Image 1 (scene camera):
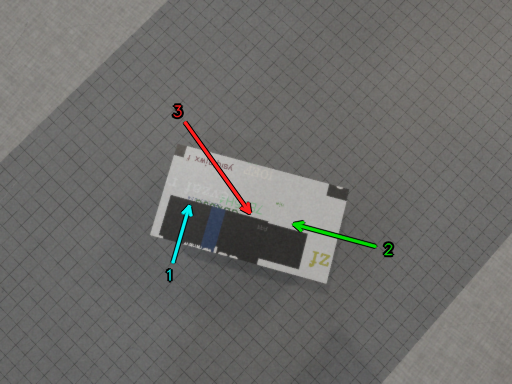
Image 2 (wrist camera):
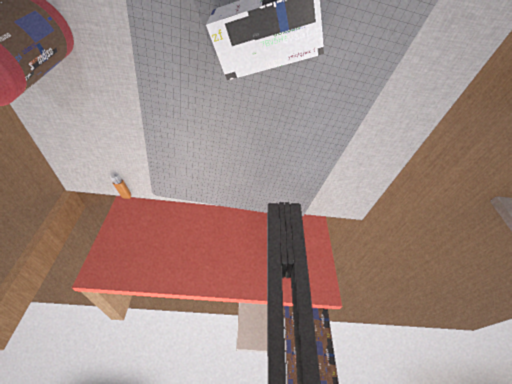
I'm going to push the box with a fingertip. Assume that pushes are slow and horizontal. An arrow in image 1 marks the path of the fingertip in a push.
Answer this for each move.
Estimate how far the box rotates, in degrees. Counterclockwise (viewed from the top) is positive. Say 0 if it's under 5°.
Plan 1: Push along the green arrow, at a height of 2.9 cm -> 0
